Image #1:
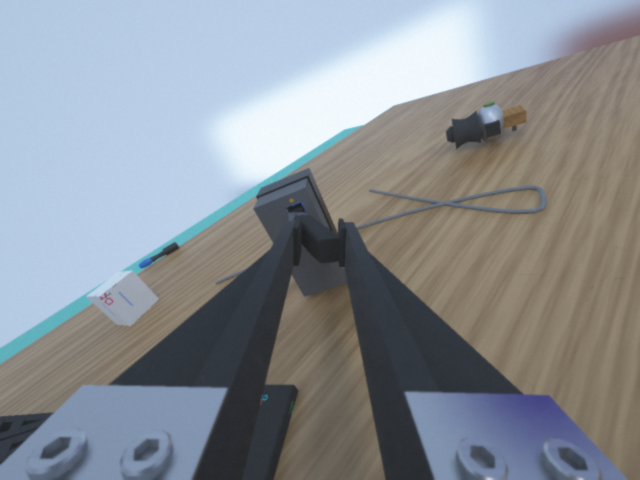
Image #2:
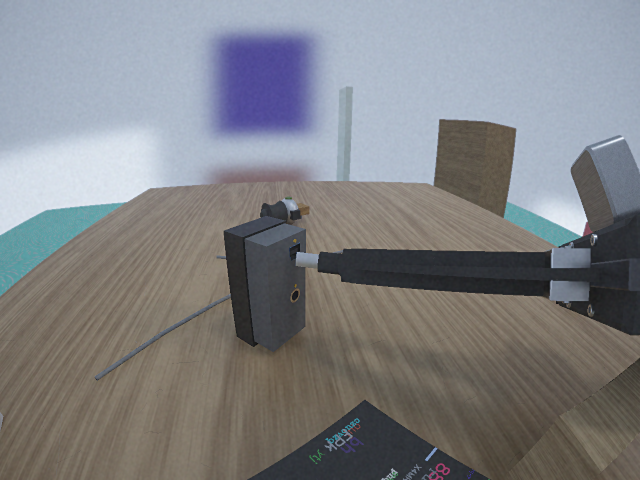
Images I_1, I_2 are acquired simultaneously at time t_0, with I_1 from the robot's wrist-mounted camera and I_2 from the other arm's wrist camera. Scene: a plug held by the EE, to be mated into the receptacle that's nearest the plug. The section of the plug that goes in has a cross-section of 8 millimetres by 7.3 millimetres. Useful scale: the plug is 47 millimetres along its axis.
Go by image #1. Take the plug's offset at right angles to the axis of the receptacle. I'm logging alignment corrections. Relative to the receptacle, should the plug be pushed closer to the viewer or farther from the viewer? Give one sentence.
It should be pushed closer to the viewer.

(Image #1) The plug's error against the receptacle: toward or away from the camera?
Away

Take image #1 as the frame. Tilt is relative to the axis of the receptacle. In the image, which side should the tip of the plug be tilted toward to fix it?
Right

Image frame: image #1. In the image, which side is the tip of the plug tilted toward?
Left

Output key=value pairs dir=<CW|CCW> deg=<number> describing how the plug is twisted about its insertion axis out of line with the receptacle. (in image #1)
dir=CW deg=28

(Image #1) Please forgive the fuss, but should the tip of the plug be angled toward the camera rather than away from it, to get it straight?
Yes

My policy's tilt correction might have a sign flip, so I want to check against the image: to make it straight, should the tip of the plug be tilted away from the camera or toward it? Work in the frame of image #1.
The tip should be tilted toward the camera.

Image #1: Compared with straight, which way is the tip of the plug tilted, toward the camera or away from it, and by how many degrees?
Away from the camera, 13°
